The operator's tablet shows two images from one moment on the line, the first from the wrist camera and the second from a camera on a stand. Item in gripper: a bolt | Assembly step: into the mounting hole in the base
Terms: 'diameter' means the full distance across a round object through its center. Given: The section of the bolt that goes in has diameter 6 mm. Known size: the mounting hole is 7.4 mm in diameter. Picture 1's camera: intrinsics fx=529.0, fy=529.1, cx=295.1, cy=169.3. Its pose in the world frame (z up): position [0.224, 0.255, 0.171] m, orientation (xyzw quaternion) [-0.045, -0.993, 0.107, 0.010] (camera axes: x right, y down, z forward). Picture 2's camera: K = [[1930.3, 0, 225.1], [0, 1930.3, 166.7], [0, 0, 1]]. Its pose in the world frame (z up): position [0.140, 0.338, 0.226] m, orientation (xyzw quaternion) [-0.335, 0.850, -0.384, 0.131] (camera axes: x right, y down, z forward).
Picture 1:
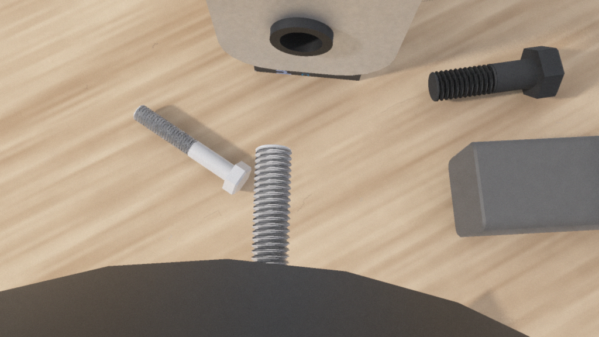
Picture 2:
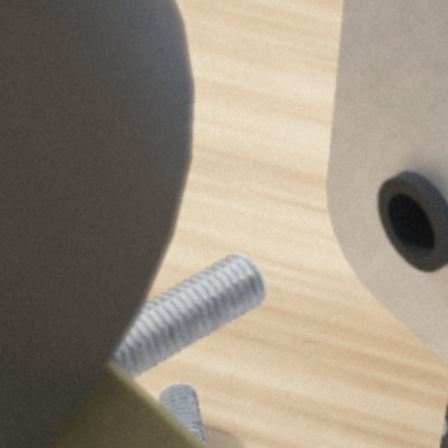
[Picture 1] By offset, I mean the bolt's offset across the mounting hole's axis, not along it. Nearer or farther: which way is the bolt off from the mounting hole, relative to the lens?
Nearer

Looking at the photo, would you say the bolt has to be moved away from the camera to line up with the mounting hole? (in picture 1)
Yes

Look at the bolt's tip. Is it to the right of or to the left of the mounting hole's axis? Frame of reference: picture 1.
left

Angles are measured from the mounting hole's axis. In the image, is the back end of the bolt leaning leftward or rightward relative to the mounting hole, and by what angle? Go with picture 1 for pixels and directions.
Rightward, 4.0°

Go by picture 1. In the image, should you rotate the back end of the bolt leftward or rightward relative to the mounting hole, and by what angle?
Leftward, 4.0°

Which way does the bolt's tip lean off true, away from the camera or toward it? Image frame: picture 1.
Away
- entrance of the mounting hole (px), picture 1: (301, 42)
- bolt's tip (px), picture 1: (273, 149)
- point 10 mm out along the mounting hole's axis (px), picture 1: (295, 97)
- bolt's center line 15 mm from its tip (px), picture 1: (270, 243)
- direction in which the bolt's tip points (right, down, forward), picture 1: [0.02, -0.97, 0.26]
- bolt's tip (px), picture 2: (247, 278)
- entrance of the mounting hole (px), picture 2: (411, 225)
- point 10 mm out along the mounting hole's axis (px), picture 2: (337, 265)
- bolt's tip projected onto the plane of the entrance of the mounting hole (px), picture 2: (395, 200)
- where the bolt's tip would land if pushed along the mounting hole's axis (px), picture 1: (285, 37)

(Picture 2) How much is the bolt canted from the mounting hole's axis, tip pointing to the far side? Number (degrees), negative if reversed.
4.5

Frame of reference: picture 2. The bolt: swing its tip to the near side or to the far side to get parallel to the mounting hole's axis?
near side

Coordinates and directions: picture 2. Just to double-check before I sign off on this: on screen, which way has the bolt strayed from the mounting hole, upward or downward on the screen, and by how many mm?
Upward, 3 mm

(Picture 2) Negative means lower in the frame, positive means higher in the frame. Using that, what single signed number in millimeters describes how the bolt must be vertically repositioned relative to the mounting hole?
-3 mm
